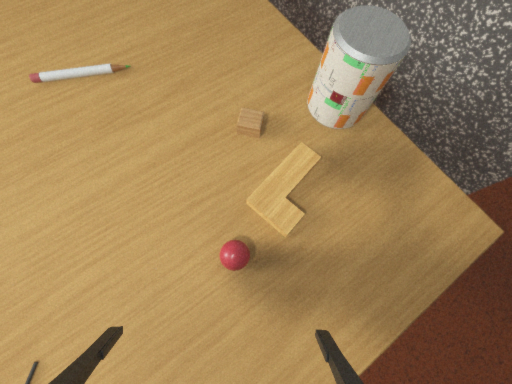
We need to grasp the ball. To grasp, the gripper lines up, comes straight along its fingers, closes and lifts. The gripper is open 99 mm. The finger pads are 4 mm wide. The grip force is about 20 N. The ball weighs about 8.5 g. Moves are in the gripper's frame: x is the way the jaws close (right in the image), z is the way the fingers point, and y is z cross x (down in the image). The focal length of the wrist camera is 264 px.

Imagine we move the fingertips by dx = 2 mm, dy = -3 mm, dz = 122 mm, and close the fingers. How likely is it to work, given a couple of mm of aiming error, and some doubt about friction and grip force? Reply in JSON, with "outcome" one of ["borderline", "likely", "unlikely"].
{"outcome": "likely"}

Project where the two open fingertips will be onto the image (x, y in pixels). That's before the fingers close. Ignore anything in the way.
(184, 250) and (285, 253)
